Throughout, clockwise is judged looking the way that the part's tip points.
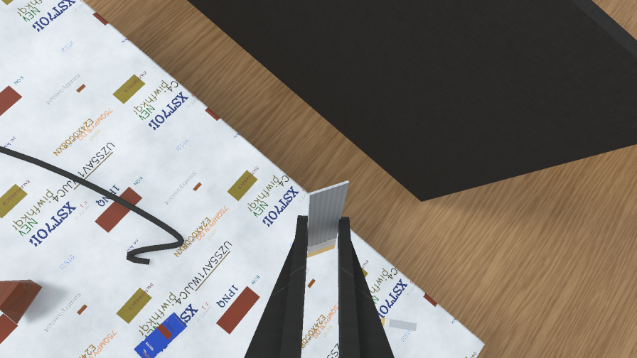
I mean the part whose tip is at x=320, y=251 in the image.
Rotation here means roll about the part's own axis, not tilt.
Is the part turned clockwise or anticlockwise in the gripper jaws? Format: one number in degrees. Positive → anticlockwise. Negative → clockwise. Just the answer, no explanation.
+22

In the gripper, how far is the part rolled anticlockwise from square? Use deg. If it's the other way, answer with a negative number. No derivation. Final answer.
+22
